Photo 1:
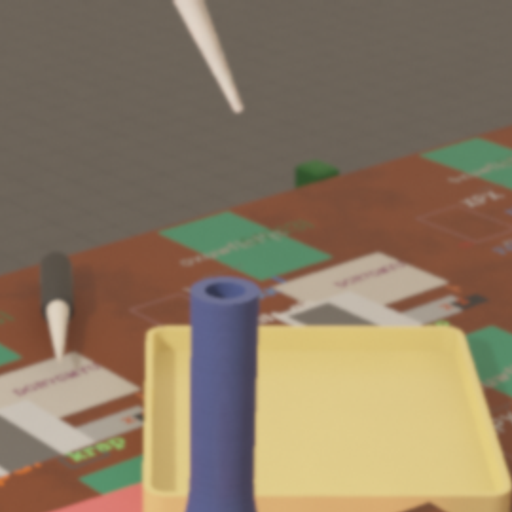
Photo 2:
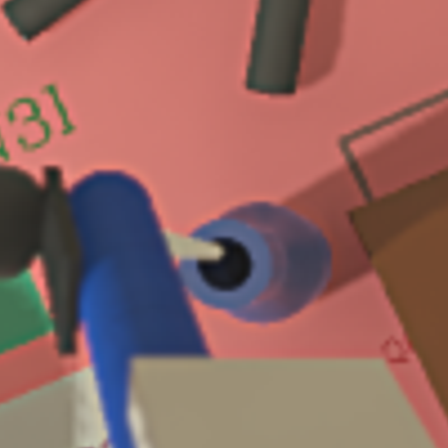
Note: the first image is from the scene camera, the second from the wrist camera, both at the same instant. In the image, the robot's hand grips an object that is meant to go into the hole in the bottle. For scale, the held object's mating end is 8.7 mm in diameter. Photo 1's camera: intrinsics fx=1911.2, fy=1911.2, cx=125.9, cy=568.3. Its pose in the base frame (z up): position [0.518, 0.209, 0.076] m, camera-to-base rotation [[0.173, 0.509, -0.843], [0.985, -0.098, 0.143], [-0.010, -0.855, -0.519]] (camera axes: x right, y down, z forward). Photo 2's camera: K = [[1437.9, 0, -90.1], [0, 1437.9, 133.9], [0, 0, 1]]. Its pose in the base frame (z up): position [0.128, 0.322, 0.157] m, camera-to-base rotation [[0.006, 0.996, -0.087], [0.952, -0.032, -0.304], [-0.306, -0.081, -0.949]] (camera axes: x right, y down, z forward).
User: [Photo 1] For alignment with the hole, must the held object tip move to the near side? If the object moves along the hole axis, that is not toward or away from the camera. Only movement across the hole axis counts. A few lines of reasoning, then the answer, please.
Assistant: Tip at (239, 109), hole at (225, 290)
Gap along the axis ≈ 40.5 mm
Pushed straight in, it lands at (235, 286)
Its miss has a component of 4.5 px to the far side
Scale that way ≈ 1.75 px/mm
Offset = 4.5 / 1.75 = 2.6 mm
Final answer: Yes

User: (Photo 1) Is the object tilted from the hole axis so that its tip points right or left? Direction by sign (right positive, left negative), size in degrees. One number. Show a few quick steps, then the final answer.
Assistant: Tip at (239, 109)
20 mm back along its center line: (200, 25)
If it were straight, that would be at (241, 16)
The difference has a component of 40.4 px left
At about 4.79 px/mm, that's 40.4 / 4.79 = 8.4 mm
Its back end leans asin(8.4 / 20) = 25° that way, so its tip points right
Final answer: 25

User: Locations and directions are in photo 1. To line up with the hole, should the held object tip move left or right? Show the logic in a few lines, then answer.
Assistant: Tip at (239, 109), hole at (225, 290)
Gap along the axis ≈ 40.5 mm
Pushed straight in, it lands at (235, 286)
Its miss has a component of 10.1 px right
Scale that way ≈ 4.46 px/mm
Offset = 10.1 / 4.46 = 2.3 mm
Final answer: Left

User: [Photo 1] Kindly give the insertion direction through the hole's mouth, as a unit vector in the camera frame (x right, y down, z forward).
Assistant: [0.01, 0.85, 0.52]

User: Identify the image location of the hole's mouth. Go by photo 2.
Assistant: (224, 264)

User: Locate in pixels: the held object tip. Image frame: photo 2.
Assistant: (216, 251)

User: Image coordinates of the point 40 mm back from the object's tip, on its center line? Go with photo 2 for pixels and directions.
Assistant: (47, 228)

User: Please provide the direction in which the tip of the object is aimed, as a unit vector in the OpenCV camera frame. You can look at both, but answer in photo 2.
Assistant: [0.67, 0.13, 0.73]

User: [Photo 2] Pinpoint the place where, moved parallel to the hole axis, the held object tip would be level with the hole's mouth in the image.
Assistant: (241, 252)

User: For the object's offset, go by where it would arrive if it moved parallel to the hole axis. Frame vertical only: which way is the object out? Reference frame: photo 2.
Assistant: Toward the top

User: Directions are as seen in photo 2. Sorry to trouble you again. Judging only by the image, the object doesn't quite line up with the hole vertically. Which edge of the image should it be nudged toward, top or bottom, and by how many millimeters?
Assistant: Bottom, 2.0 mm
